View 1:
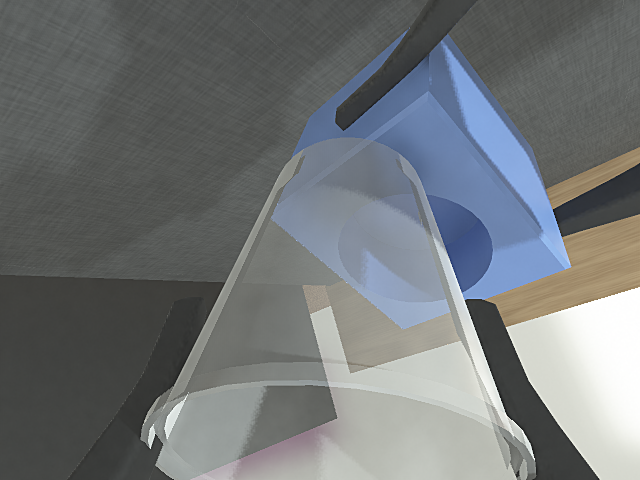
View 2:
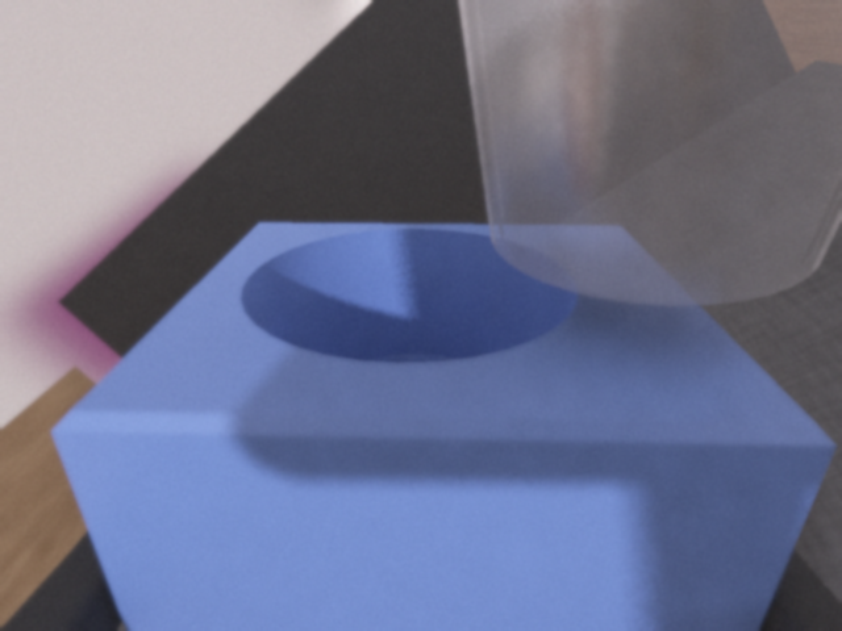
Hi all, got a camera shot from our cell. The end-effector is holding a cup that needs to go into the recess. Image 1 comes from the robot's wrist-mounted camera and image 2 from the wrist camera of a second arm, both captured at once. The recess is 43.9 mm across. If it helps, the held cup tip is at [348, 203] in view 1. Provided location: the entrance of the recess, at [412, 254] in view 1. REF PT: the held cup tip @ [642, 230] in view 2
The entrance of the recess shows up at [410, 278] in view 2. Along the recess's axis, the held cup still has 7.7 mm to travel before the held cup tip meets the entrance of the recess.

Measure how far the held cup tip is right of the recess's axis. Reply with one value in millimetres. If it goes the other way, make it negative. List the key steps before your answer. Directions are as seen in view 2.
Tip at [642, 230], recess at [410, 278]
Gap along the axis ≈ 7.7 mm
Pushed straight in, it lands at [631, 287]
Its miss has a component of 221.4 px right
Scale that way ≈ 7.68 px/mm
Offset = 221.4 / 7.68 = 28.8 mm
Final answer: 28.8

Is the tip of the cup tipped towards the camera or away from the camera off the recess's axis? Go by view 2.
Away

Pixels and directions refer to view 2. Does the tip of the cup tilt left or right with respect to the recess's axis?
Right
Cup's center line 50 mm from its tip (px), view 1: [336, 394]
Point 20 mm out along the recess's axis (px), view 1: [409, 308]
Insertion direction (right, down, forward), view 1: [0.19, -0.67, 0.71]
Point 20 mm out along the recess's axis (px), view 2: [408, 122]
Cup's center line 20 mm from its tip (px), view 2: [666, 51]
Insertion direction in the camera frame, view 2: [0.00, 0.90, 0.45]
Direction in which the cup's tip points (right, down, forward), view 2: [0.08, 0.86, 0.51]
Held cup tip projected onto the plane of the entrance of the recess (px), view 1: [352, 185]

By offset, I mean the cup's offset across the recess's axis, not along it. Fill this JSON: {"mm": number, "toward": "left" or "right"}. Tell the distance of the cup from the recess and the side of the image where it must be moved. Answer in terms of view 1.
{"mm": 18.7, "toward": "right"}
